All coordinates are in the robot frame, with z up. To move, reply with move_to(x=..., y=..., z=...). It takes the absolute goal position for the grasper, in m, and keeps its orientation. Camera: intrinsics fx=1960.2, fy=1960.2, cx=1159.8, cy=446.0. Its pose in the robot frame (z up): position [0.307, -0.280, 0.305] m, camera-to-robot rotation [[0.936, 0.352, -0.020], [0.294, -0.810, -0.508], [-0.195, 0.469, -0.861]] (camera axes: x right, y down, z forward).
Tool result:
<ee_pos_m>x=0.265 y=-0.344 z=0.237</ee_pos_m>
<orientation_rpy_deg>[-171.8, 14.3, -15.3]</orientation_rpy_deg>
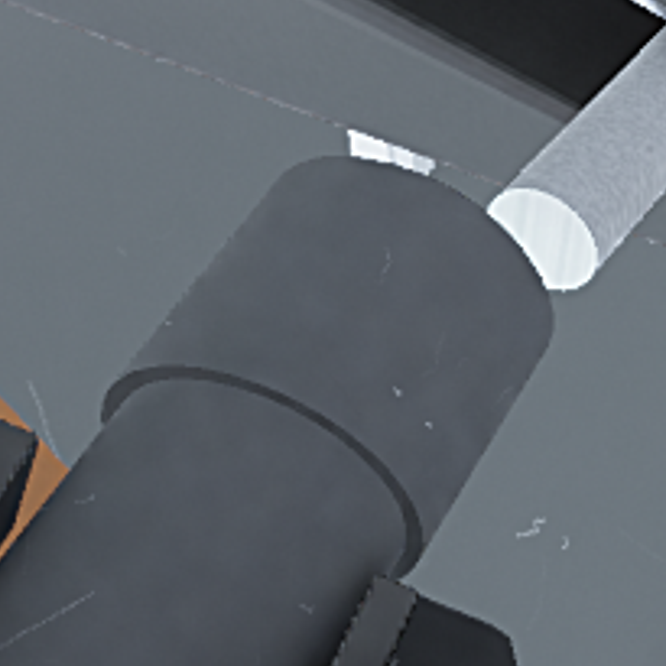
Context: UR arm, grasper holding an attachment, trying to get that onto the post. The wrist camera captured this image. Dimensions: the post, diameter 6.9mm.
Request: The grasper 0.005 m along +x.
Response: move_to(x=0.270, y=-0.344, z=0.237)
